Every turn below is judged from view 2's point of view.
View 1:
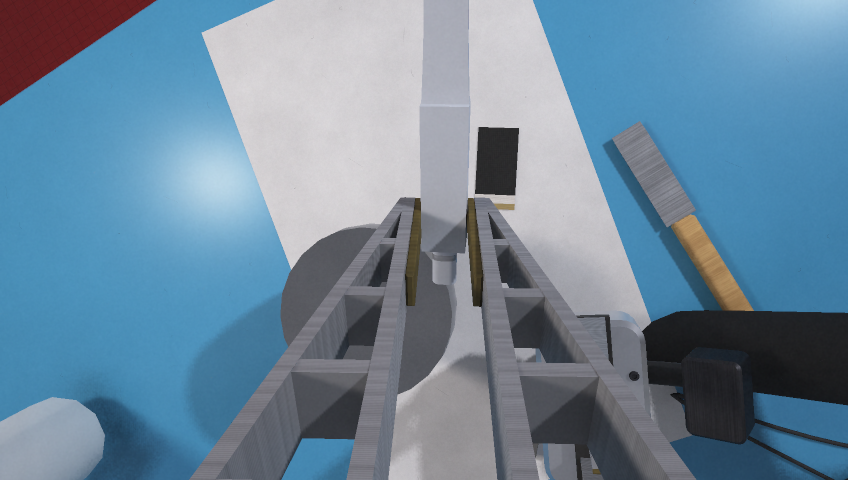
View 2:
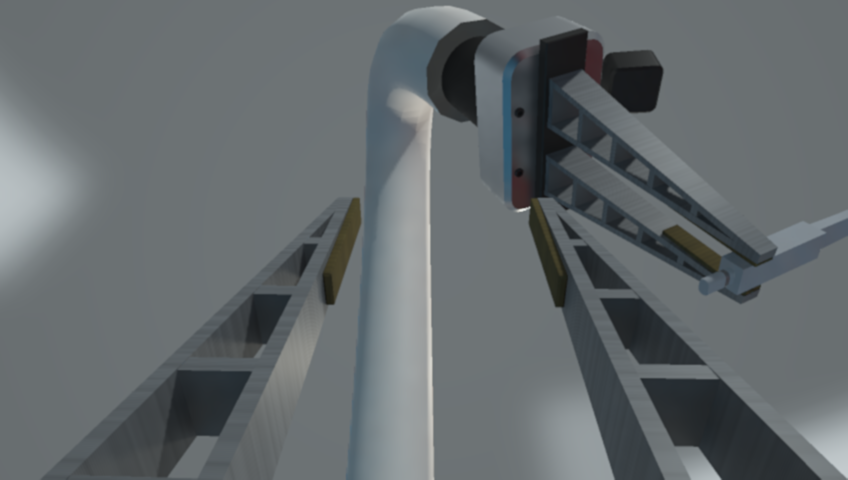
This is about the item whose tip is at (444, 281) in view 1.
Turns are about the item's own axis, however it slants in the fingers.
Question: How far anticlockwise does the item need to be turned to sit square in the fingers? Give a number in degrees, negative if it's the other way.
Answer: -5
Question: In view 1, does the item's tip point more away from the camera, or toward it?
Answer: away
